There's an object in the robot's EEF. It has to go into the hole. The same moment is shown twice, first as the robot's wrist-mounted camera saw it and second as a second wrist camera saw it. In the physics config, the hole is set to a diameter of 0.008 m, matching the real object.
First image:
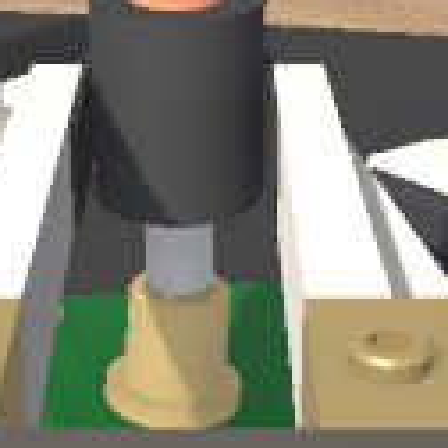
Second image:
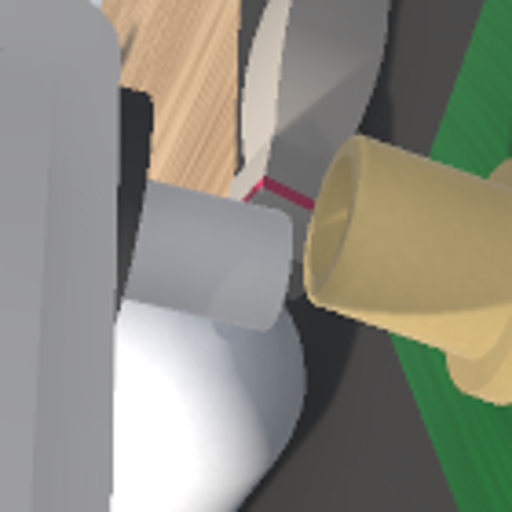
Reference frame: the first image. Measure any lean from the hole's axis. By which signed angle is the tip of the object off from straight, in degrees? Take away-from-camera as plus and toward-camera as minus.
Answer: +4°

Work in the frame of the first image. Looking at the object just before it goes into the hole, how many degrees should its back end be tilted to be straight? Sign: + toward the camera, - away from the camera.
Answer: -4°

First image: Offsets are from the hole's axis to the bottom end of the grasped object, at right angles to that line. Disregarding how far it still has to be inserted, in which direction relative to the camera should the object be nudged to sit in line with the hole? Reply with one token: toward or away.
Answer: away

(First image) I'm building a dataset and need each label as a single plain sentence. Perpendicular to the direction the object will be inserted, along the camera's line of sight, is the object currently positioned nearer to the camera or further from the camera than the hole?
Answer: It is positioned nearer to the camera.

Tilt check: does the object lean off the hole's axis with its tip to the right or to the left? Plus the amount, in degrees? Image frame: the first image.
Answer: Right, 4°

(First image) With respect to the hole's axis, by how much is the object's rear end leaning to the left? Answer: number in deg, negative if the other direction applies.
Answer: 4
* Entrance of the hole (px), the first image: (180,285)
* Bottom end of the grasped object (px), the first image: (179,279)
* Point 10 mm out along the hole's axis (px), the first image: (187,200)
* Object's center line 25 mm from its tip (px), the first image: (177,53)
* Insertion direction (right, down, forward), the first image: [-0.07, 0.95, 0.29]
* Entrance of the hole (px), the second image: (331,215)
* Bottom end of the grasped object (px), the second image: (277,271)
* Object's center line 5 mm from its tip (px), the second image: (199,253)
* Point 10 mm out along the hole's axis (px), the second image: (189,164)
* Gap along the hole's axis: 3.6 mm
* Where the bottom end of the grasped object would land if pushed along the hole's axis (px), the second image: (331,290)
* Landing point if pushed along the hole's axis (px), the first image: (177,311)
